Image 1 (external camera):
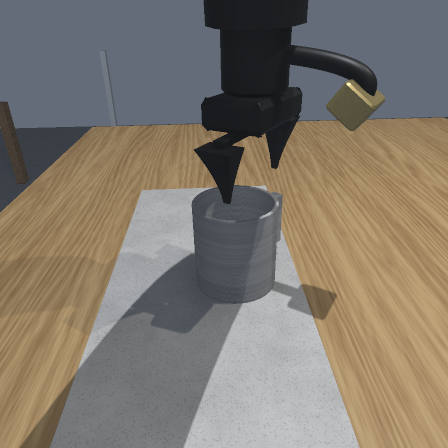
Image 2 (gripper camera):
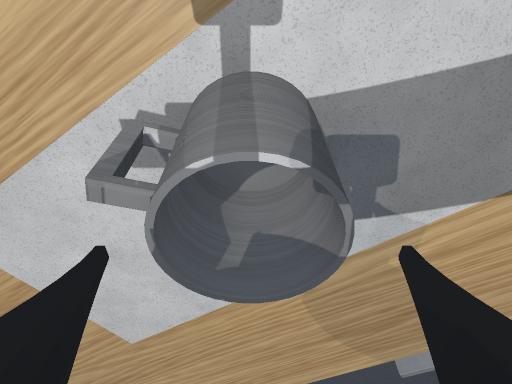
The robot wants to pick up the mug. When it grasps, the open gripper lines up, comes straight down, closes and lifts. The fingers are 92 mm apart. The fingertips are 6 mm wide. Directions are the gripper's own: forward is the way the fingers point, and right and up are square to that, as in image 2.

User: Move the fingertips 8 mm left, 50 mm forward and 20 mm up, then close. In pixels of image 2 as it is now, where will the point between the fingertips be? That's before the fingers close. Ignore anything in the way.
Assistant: [232, 123]

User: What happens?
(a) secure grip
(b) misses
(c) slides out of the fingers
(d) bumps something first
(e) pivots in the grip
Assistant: c

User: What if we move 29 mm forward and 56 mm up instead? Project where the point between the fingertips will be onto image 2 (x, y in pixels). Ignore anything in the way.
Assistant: [254, 36]

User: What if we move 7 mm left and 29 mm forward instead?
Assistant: [235, 194]
